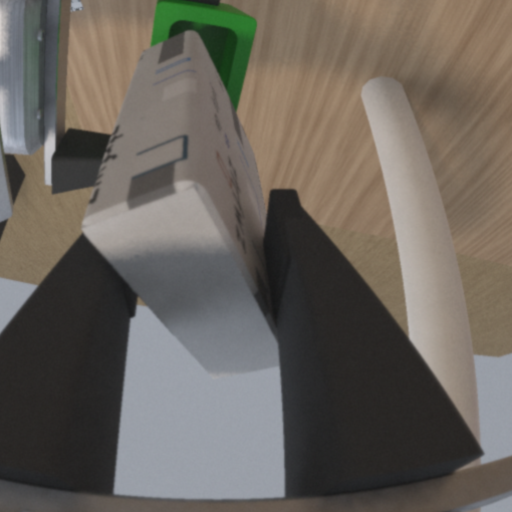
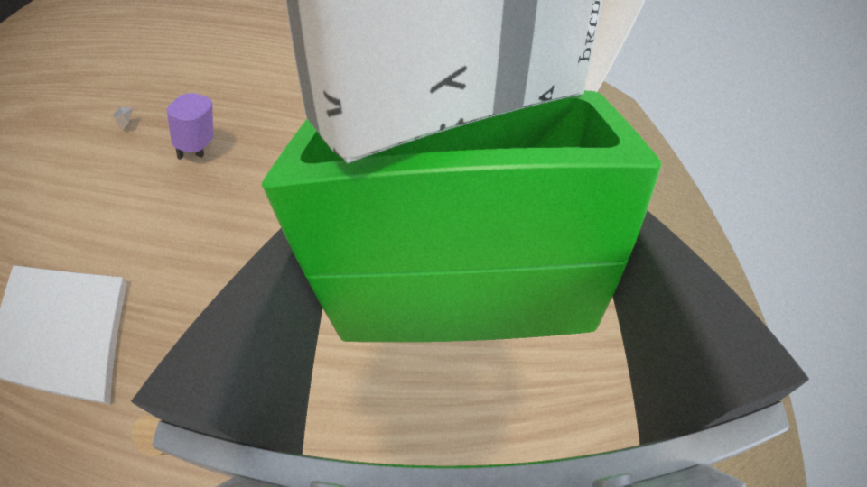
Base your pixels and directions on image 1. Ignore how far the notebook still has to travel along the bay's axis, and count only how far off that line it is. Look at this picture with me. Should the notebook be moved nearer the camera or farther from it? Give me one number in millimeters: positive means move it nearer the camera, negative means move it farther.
+1.9 mm

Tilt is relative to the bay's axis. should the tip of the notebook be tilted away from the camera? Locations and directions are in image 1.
yes

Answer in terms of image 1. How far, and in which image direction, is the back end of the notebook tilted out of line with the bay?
5° to the left

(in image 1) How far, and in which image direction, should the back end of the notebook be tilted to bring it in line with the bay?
5° to the right

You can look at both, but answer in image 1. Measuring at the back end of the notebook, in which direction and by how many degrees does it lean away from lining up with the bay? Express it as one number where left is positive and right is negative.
+5°

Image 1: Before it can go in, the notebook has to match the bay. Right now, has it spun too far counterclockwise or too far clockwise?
counterclockwise

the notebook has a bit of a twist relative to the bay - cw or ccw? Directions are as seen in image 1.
ccw

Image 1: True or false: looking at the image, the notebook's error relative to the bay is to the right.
True

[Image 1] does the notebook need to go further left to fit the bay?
yes

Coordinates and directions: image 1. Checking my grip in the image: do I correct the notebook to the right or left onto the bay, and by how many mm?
Left, 3.3 mm

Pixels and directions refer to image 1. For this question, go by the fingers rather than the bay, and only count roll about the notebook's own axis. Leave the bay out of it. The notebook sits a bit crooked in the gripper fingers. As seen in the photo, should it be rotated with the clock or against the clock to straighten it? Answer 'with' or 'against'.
with

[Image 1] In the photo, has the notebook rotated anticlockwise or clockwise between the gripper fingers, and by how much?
It has rotated 23° anticlockwise between the fingers.
